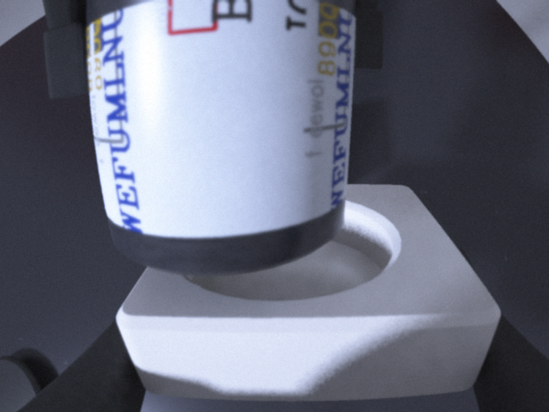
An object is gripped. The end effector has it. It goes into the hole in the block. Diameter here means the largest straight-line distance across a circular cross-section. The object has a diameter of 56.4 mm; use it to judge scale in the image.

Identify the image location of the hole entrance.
(284, 232)
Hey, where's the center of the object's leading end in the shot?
(227, 220)
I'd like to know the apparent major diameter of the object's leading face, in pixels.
213 px
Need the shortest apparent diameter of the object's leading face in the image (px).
86 px
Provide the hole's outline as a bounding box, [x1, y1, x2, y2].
[176, 196, 393, 294]
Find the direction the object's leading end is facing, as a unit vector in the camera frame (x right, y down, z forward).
[-0.02, 0.87, 0.49]
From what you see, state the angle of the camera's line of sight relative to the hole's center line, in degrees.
65°
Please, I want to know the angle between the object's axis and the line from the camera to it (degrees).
68°
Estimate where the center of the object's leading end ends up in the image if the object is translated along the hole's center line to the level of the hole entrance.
(231, 253)
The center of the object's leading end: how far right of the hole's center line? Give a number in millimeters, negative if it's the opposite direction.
-14.7
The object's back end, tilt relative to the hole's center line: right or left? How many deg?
Right, 2°
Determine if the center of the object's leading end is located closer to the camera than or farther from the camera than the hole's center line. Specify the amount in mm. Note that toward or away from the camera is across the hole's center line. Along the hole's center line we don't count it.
Closer, 9.9 mm
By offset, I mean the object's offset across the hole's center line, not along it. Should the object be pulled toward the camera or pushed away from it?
pushed
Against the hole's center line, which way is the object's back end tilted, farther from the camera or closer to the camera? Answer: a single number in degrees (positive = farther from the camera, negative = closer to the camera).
0
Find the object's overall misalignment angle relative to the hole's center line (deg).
2°
